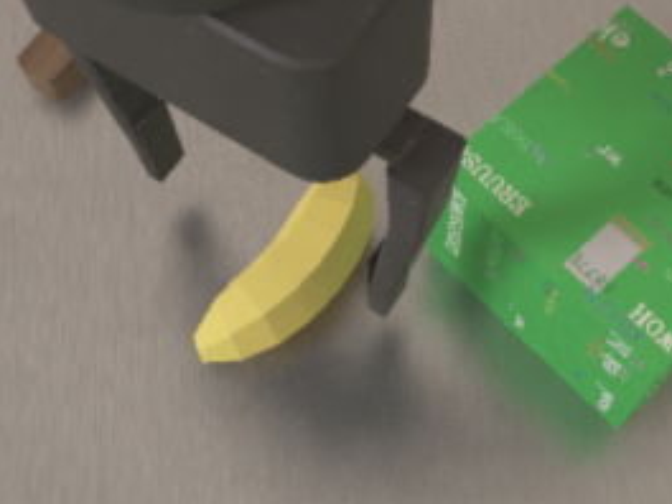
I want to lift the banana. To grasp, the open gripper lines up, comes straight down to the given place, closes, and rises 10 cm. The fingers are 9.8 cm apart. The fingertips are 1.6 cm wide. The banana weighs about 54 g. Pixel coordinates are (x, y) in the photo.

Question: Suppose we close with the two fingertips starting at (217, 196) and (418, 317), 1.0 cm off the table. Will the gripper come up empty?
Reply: No.
